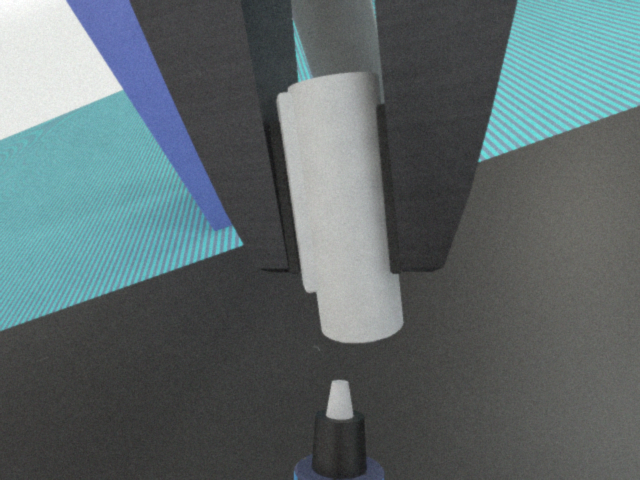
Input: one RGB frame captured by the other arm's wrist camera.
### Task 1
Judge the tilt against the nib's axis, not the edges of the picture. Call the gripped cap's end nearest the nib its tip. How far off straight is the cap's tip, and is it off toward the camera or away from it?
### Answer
20°, away from the camera
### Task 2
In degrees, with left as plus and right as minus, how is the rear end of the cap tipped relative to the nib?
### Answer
+7°
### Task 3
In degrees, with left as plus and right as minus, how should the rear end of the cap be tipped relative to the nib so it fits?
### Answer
-7°
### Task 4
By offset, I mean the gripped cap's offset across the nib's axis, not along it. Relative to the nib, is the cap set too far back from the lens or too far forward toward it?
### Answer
Too far forward toward the lens, 11 mm.
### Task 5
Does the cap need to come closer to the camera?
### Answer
No.
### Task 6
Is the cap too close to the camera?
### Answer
Yes.
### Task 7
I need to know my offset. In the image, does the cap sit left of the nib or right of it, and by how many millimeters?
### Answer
Right of it, 5 mm
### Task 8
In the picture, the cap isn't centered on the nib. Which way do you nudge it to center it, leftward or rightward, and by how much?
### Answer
Leftward, 5 mm
